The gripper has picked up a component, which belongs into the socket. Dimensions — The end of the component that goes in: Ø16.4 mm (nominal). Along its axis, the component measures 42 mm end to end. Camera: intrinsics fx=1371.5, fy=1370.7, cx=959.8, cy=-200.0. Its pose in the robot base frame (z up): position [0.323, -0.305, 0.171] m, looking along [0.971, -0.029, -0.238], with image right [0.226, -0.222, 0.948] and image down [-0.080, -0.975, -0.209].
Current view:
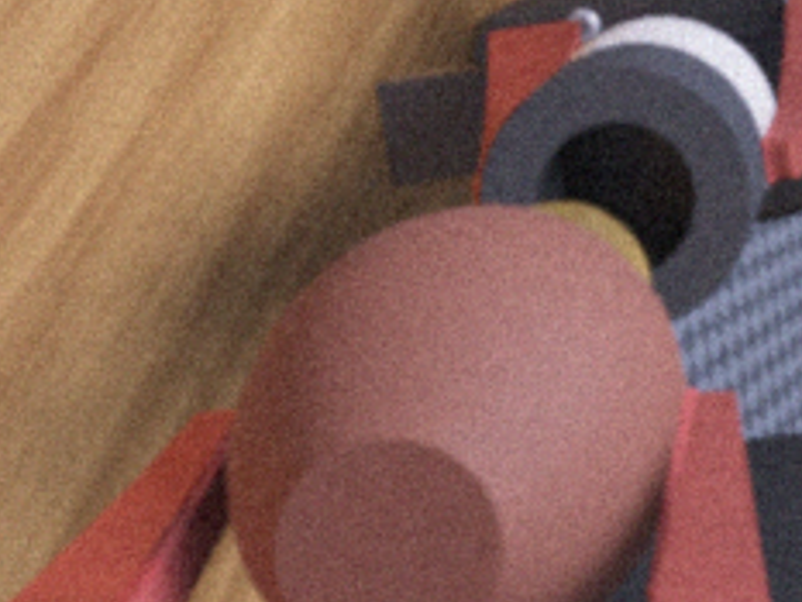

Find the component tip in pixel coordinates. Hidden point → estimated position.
(561, 288)
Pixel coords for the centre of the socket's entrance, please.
(616, 199)
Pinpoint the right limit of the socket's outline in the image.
(696, 198)
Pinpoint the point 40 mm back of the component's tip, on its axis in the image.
(403, 528)
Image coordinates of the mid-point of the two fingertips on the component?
(476, 421)
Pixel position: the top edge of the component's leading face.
(561, 204)
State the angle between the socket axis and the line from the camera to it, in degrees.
20 deg
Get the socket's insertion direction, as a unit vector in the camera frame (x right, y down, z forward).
[-0.04, -0.02, 1.00]
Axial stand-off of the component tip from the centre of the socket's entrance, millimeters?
24.9 mm
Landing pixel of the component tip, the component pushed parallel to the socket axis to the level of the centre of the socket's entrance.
(617, 203)
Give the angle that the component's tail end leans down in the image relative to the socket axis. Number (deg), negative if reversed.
0
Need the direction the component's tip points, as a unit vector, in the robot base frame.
[0.96, 0.00, -0.27]
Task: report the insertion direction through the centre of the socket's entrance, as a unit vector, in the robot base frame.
[0.96, 0.00, -0.27]
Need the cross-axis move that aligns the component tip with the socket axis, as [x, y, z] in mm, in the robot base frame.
[0.0, 0.4, 0.0]
